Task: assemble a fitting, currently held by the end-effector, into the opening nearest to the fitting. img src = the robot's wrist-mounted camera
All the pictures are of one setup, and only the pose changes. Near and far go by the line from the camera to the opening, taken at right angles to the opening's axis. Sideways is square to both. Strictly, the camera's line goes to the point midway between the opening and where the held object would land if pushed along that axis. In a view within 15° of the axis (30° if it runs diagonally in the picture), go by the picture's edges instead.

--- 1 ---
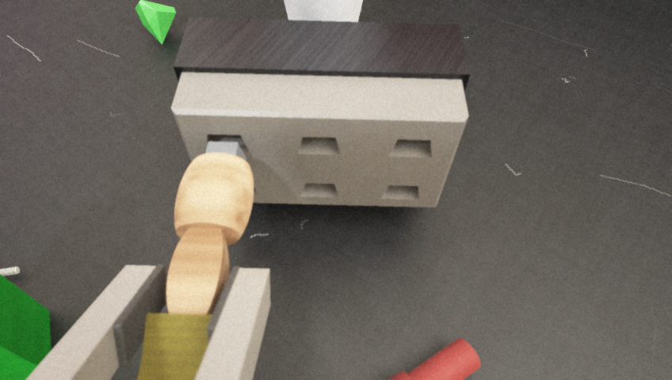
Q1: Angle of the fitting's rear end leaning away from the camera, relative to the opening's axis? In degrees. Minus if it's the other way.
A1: 0

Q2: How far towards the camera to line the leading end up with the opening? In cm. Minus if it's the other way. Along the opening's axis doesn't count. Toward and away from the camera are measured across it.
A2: 0.00

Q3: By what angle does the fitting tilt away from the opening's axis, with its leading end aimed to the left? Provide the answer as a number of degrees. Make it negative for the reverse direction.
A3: 0

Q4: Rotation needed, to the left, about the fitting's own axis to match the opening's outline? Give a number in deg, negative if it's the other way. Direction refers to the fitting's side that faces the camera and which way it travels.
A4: 0
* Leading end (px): (225, 148)
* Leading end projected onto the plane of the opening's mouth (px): (226, 143)
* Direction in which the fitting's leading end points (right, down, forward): [0.02, -0.82, 0.57]

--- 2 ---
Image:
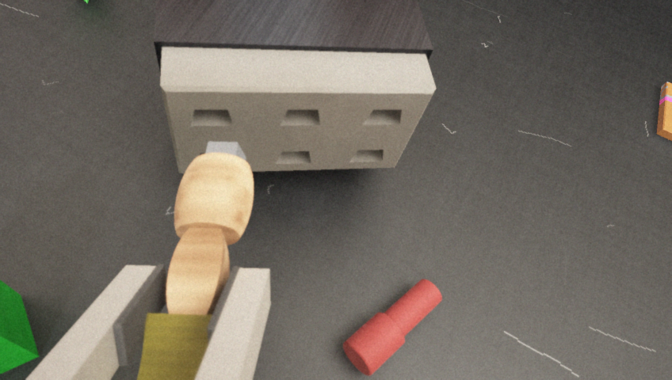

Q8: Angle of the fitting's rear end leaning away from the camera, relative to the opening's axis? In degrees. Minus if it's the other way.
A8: -5

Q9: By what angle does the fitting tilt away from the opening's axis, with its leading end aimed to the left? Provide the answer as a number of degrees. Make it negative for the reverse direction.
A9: -10

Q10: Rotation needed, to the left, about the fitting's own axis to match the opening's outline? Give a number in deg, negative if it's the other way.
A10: -9
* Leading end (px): (225, 148)
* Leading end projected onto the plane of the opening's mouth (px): (224, 117)
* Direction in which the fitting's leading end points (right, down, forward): [0.02, -0.82, 0.57]

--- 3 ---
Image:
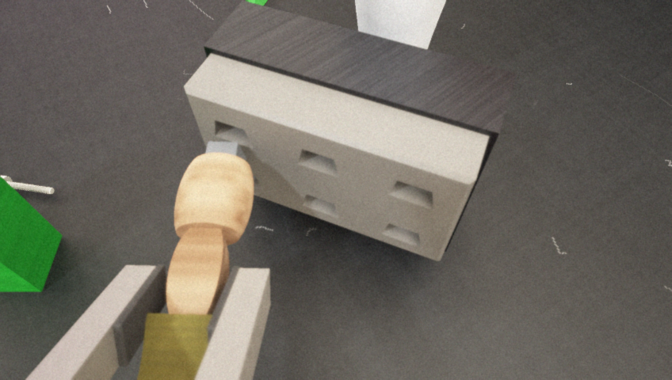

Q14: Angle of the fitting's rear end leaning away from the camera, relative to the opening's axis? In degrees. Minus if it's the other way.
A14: -13

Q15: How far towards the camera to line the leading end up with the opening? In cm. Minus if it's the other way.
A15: +0.31

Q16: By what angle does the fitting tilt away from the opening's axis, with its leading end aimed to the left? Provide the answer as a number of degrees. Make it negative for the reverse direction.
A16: +18

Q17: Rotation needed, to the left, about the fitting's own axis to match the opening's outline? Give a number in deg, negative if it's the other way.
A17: +1
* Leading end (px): (225, 148)
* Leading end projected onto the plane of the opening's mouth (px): (231, 139)
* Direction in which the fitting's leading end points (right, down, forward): [0.02, -0.82, 0.57]

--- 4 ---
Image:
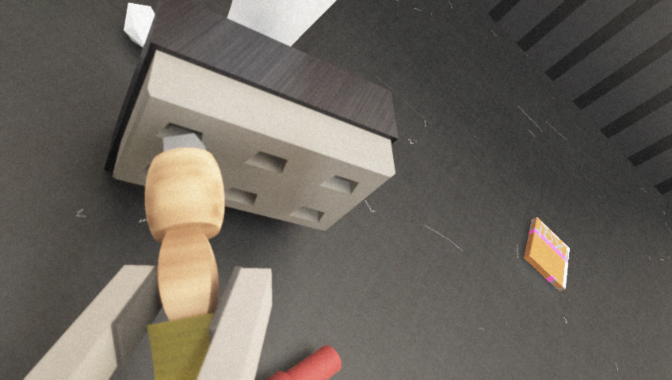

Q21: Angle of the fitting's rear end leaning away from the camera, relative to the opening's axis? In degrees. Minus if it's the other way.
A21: +1

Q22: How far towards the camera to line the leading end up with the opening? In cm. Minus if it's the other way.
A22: -0.17

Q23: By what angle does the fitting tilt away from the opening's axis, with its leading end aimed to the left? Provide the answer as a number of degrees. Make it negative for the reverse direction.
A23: +9

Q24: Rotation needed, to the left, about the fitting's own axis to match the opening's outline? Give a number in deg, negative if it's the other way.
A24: -31
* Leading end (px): (182, 141)
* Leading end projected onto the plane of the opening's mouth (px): (183, 132)
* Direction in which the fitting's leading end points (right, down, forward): [-0.20, -0.86, 0.46]
